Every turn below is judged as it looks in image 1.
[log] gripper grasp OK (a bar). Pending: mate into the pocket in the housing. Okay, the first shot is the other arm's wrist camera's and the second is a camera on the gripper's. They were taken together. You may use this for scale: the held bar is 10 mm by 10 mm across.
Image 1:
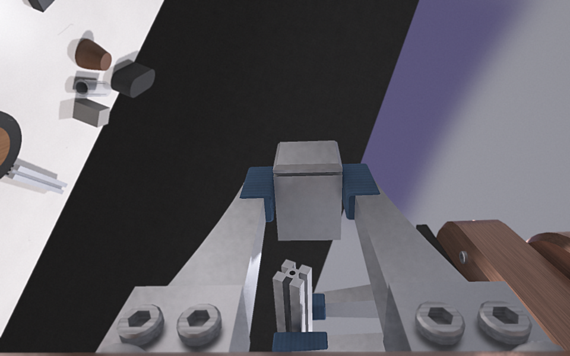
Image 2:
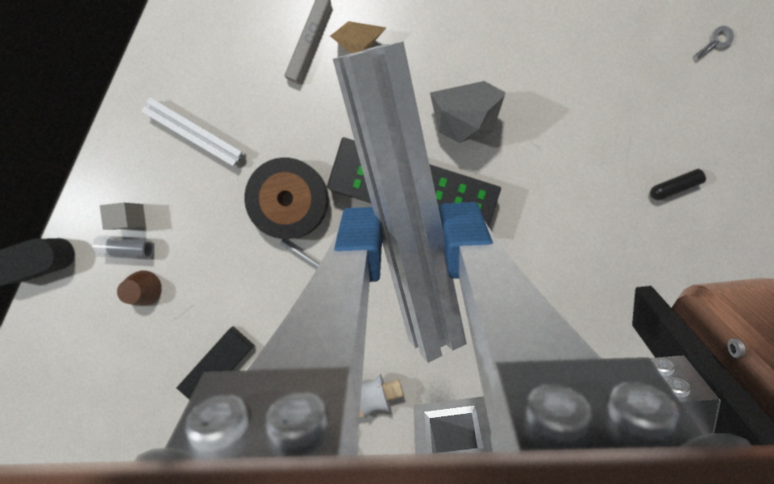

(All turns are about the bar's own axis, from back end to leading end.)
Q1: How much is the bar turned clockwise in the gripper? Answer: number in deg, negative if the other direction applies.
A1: 24
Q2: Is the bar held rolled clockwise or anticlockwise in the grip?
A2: clockwise
